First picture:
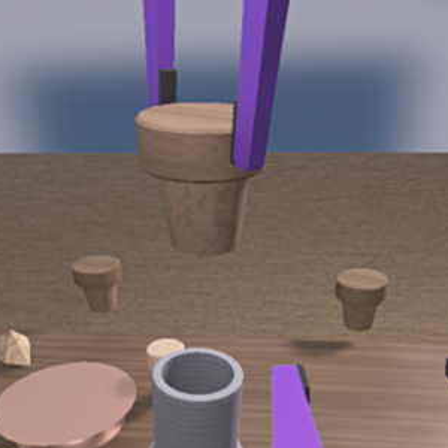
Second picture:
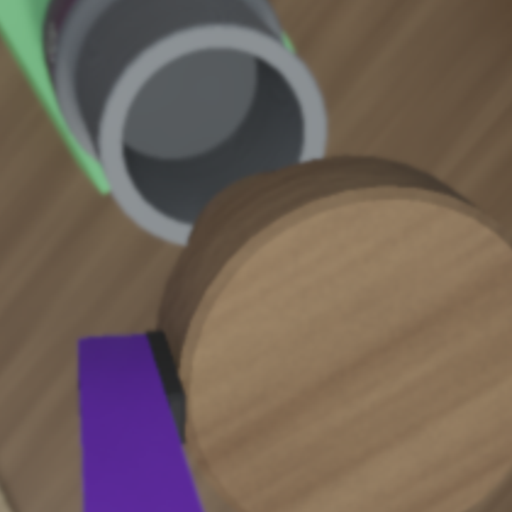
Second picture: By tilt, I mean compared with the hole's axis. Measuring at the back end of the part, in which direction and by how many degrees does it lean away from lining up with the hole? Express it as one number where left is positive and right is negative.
-3°
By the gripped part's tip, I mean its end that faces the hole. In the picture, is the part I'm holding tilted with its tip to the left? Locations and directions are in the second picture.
Yes
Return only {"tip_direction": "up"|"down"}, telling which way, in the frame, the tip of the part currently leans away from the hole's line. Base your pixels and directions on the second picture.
{"tip_direction": "down"}
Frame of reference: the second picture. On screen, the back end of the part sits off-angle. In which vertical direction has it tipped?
Up
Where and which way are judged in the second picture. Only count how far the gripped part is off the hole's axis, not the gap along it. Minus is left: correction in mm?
2 mm
